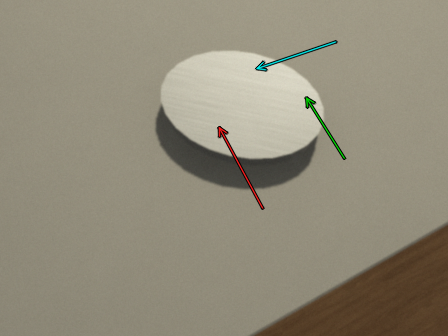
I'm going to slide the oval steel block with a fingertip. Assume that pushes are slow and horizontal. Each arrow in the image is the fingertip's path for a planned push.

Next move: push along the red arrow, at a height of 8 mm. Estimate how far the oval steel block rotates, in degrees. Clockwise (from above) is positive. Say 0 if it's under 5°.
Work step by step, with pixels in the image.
The push goes from [262, 208] to [219, 127].
In the image, it goes mostly up.
The center of mass is at [241, 108].
The push's line passes left of the center of mass.
Pushing up, left of the center of mass, turns it clockwise.
Answer: 20
